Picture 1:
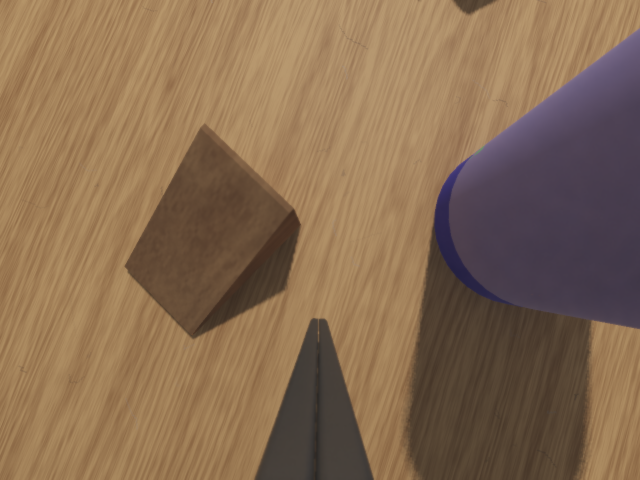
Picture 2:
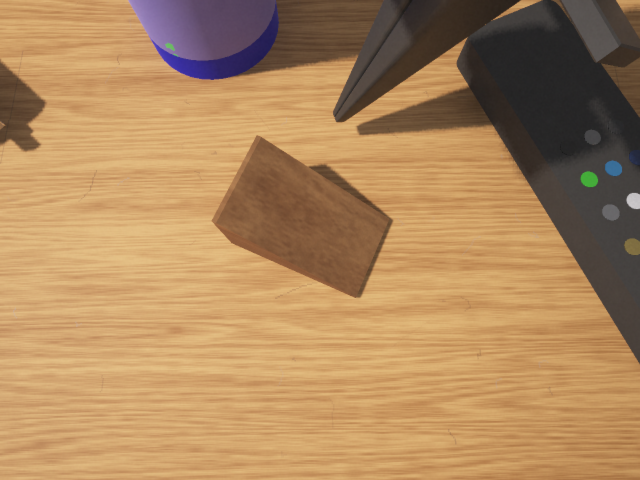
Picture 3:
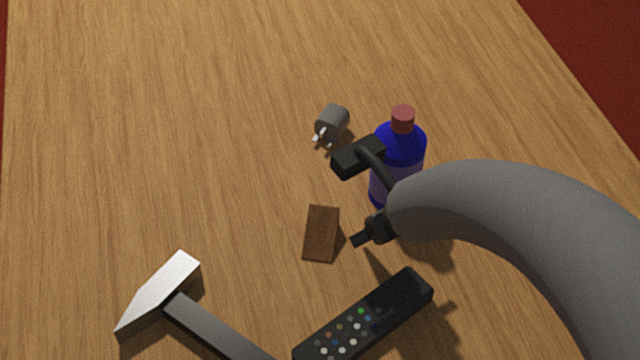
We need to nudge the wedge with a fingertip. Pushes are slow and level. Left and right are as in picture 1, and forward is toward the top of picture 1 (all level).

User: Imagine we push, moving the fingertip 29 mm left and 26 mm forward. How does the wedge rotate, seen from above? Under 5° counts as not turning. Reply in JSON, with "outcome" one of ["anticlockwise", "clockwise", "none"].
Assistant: {"outcome": "none"}

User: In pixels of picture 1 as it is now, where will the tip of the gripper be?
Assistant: [241, 249]

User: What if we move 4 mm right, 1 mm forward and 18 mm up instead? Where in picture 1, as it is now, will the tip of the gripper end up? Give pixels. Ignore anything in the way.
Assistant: [330, 327]

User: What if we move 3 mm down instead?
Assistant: [318, 319]

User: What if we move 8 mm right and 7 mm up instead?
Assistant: [342, 325]

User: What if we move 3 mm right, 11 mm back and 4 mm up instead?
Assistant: [328, 357]
